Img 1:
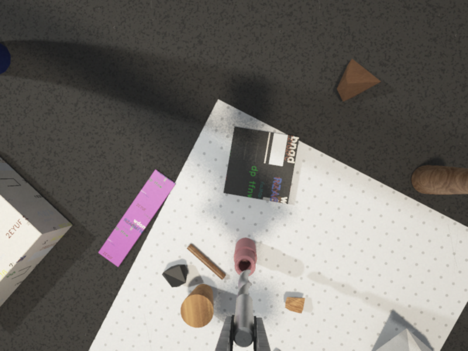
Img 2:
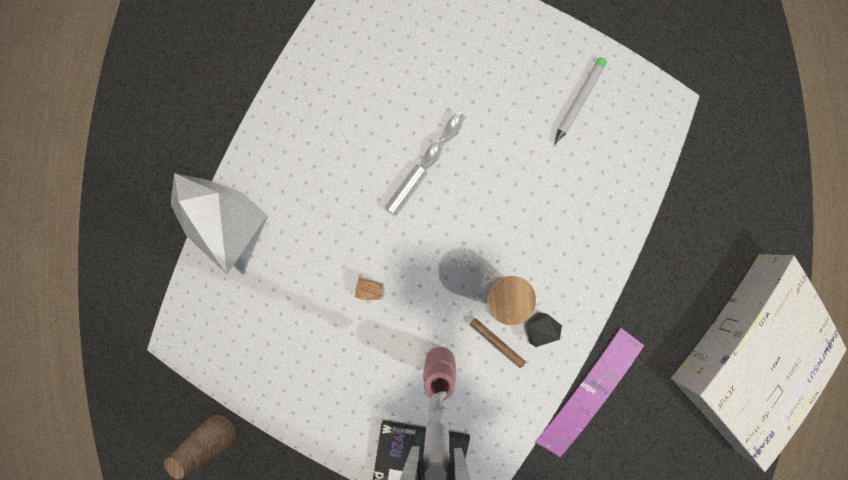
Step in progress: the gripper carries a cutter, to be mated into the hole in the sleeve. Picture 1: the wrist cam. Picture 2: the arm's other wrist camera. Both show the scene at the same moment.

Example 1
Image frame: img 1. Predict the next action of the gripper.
It's lined up and straight, so guide it straight in.
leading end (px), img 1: (245, 273)
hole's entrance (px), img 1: (245, 266)
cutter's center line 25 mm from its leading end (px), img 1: (244, 284)
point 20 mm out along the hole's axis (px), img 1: (244, 273)
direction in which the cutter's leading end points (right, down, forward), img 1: [0.05, -0.02, 1.00]
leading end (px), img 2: (438, 396)
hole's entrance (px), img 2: (439, 387)
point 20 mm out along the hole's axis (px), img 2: (439, 397)
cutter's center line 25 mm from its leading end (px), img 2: (437, 411)
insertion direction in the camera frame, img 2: [0.05, -0.01, 1.00]
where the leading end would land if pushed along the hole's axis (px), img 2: (438, 387)
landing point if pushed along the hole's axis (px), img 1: (245, 266)
